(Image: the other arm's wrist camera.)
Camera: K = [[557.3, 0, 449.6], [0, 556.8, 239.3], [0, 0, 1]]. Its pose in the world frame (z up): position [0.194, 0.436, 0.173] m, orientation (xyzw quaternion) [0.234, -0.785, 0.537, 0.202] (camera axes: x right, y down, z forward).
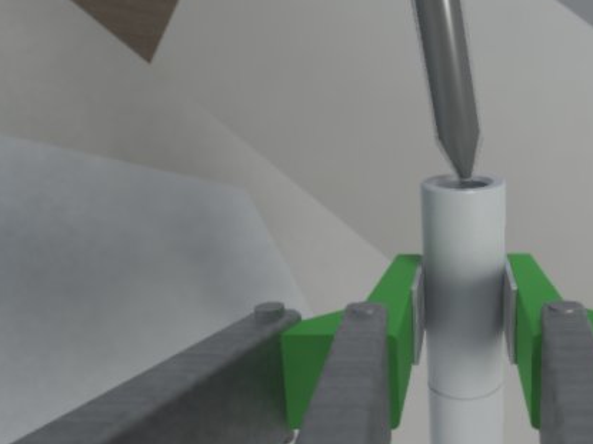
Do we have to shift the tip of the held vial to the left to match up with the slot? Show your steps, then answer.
Tip at [466, 182], slot at [462, 181]
Gap along the axis ≈ 0.3 mm
Pushed straight in, it lands at [466, 183]
Its miss has a component of 4.2 px to the right
Scale that way ≈ 4.77 px/mm
Offset = 4.2 / 4.77 = 0.9 mm
Final answer: yes

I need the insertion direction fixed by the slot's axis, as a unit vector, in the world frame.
[-0.59, 0.00, -0.81]

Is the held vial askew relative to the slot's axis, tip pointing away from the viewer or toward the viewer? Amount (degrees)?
2 deg toward

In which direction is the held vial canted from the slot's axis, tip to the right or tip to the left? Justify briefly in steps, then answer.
Tip at [466, 182]
30 mm back along its center line: [442, 30]
If it were straight, that would be at [464, 28]
The difference has a component of 22.7 px to the left
At about 5.21 px/mm, that's 22.7 / 5.21 = 4.4 mm
Its tail end leans asin(4.4 / 30) = 8° that way, so its tip points to the right
Final answer: right

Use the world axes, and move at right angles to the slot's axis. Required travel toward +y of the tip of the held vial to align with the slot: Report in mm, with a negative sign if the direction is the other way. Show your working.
Move to the right ≈ -0.9 mm, along [-0.80, -0.13, 0.59]
Move away from the viewer ≈ 1.9 mm, along [0.10, -0.99, -0.08]
y: -0.9 × -0.13 + 1.9 × -0.99 = -1.8 mm
Final answer: -1.8

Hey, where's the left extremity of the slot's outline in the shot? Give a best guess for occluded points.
[435, 182]

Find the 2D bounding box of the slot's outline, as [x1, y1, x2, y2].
[435, 176, 489, 187]

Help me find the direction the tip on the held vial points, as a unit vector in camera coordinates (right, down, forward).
[0.16, 0.95, 0.28]
